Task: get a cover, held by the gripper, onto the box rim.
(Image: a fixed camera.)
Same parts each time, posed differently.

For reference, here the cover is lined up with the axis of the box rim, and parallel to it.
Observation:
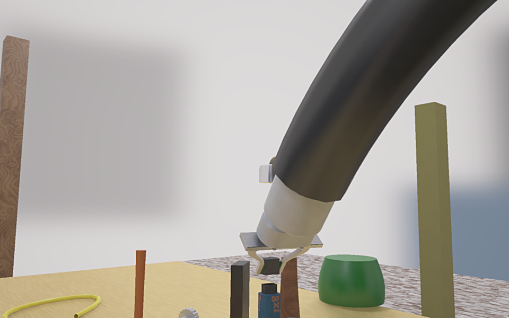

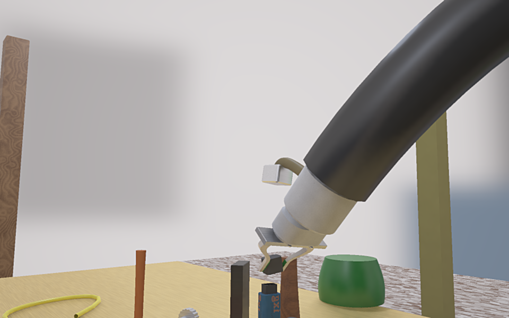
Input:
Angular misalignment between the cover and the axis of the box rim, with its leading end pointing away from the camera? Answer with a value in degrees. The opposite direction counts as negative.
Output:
6

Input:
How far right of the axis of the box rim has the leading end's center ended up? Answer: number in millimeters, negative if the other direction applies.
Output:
4.3

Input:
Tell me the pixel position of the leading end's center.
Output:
[273, 272]

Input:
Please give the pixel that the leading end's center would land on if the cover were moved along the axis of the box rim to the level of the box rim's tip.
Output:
[273, 283]

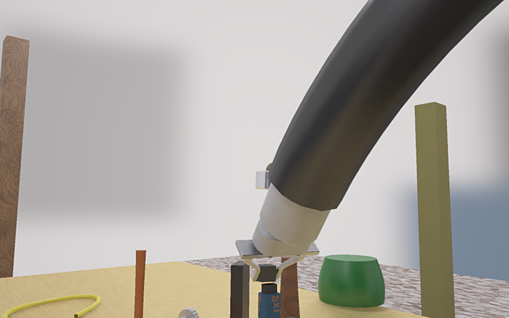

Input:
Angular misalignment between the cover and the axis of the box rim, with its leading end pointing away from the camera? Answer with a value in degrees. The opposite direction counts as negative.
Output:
-1

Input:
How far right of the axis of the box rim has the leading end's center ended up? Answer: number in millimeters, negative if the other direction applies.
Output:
-4.4

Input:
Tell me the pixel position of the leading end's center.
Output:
[265, 280]

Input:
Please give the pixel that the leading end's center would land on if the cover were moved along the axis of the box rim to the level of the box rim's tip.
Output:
[265, 284]

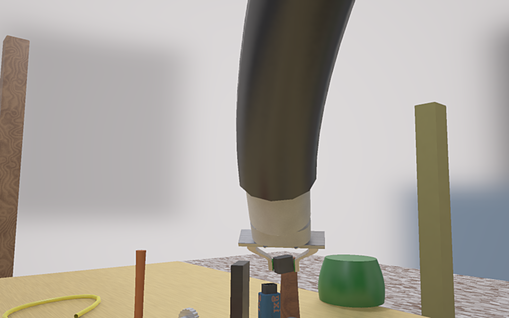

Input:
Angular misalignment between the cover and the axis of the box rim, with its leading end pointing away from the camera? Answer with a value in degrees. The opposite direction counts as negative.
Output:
3

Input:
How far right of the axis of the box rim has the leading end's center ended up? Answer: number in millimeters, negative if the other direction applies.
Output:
17.6

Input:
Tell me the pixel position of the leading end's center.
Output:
[284, 271]

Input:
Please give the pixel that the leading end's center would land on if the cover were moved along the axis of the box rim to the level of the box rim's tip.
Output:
[284, 282]

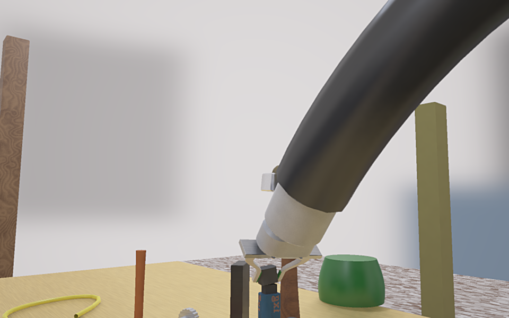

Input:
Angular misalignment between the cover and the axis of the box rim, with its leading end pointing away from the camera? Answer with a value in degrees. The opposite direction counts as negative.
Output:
4

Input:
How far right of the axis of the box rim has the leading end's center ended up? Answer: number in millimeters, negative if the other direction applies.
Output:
-1.5

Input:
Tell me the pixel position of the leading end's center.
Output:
[268, 282]

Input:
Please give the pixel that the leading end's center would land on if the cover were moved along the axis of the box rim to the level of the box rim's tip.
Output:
[268, 284]

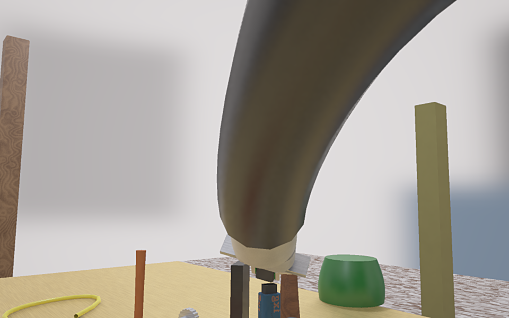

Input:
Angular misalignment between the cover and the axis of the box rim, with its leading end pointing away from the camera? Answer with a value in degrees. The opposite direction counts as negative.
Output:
18

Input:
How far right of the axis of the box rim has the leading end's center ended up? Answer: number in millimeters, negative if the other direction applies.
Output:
-5.0

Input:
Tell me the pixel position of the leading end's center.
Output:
[265, 277]

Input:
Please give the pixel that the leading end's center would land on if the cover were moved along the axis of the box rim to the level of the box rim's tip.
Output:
[265, 283]

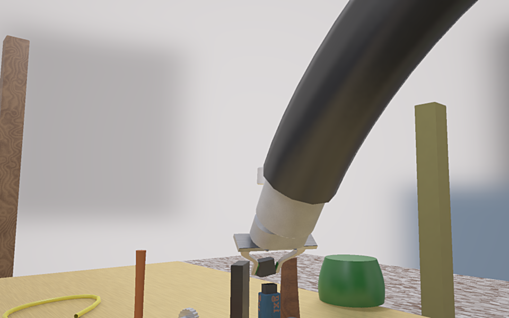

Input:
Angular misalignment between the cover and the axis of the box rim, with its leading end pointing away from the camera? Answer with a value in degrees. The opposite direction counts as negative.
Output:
5

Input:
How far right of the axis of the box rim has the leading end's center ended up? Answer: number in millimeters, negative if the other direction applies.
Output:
-3.8

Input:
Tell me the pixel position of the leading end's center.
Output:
[266, 274]

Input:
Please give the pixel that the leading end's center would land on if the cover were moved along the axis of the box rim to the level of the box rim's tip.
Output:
[266, 282]

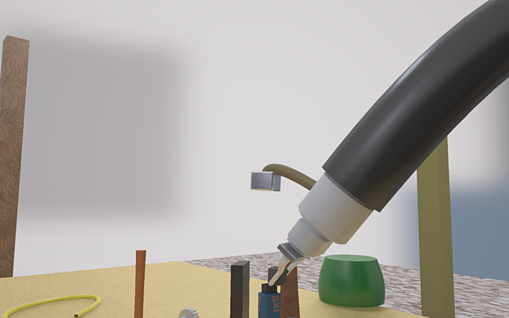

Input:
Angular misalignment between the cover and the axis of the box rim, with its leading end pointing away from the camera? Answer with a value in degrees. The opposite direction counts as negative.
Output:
0

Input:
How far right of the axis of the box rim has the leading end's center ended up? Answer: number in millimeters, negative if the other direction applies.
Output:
9.2

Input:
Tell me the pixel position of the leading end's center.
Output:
[277, 283]

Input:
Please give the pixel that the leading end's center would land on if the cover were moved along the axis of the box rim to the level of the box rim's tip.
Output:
[277, 285]
